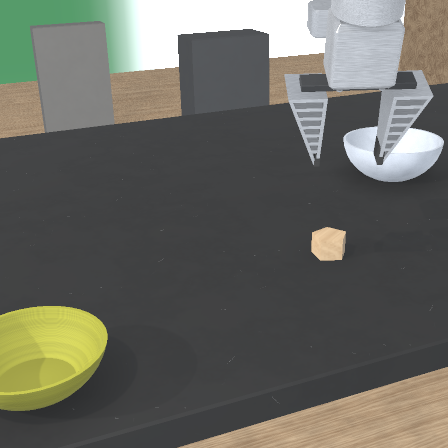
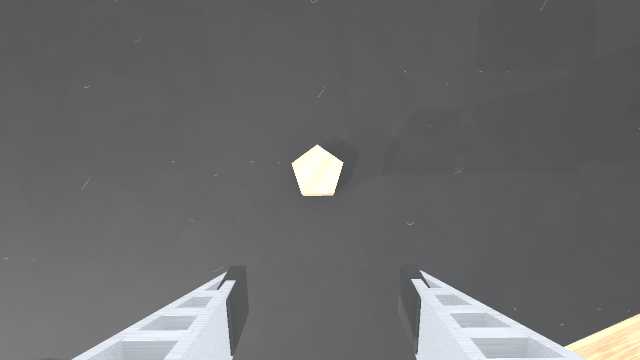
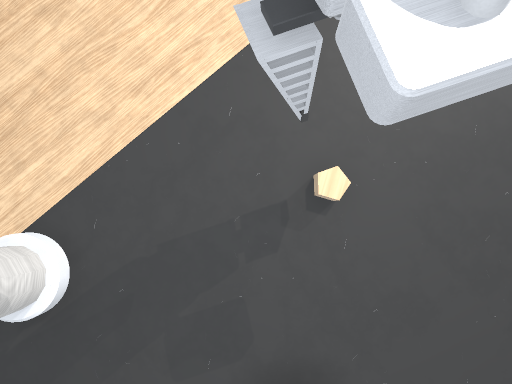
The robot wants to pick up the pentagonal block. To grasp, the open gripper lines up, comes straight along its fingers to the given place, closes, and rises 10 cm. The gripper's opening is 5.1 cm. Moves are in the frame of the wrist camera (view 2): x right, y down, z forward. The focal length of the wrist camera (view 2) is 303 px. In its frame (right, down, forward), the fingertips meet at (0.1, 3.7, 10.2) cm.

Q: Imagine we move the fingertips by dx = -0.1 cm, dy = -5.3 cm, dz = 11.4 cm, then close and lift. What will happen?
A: It's held firmly, and lifts cleanly.

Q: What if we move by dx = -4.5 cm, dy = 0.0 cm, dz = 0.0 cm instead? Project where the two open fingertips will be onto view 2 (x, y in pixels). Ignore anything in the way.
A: (114, 289) and (264, 288)

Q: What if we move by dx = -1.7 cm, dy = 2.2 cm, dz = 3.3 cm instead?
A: (227, 311) and (341, 310)

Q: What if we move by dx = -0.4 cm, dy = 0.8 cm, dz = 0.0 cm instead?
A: (236, 313) and (387, 311)
